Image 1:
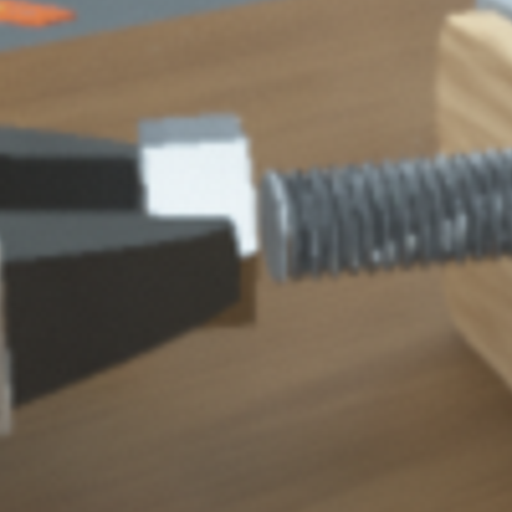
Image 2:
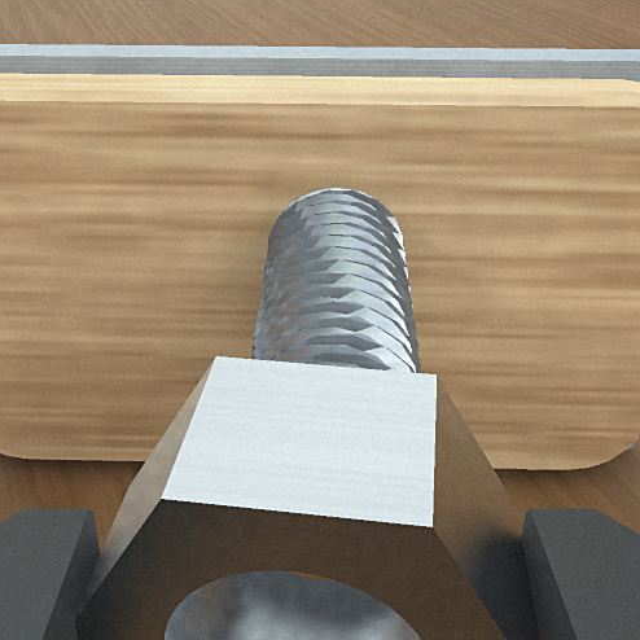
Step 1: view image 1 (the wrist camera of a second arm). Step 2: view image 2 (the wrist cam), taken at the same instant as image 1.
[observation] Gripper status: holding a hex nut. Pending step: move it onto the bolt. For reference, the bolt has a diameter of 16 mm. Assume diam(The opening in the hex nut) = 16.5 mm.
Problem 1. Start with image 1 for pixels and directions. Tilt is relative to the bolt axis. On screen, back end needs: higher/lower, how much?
Lower, 1.6°
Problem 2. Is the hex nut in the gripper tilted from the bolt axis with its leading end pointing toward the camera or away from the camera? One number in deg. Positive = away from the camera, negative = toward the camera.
-6.1
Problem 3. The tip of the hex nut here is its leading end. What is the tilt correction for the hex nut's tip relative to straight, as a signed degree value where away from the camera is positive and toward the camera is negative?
+6.1°
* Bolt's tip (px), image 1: [270, 228]
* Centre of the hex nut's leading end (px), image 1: [246, 218]
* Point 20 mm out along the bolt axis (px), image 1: [125, 244]
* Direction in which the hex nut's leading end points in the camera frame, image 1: [0.99, -0.07, 0.07]
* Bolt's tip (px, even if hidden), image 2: [333, 489]
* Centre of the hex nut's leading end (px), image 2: [324, 503]
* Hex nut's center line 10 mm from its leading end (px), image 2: [304, 616]
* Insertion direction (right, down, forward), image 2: [0.03, -0.49, 0.87]
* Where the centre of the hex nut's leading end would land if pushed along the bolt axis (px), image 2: [324, 473]
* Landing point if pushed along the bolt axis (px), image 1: [268, 215]
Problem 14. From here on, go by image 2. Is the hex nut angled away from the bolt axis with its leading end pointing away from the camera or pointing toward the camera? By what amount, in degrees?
0.3° toward
